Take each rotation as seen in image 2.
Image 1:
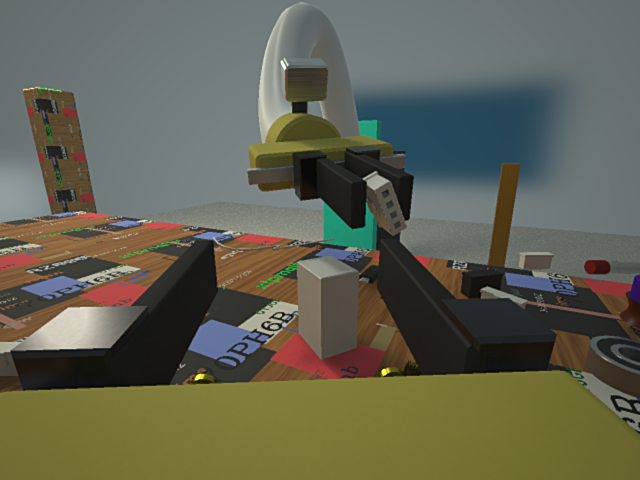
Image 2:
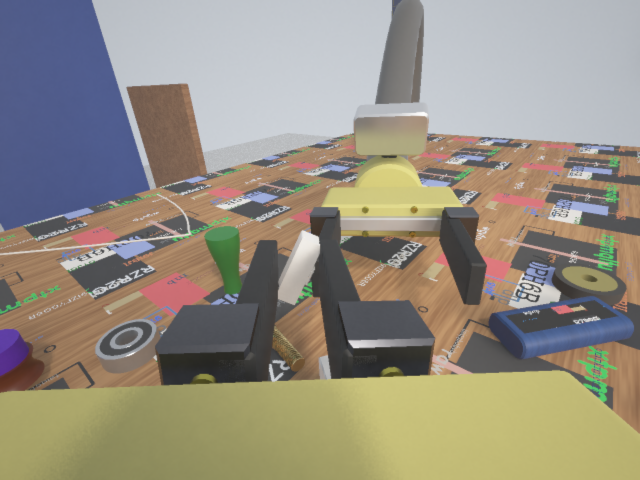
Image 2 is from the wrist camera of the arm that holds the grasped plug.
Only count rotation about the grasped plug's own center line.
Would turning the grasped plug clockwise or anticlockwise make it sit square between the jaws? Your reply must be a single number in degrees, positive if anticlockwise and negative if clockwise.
24
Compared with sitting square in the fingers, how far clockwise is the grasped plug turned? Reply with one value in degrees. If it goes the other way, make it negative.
24
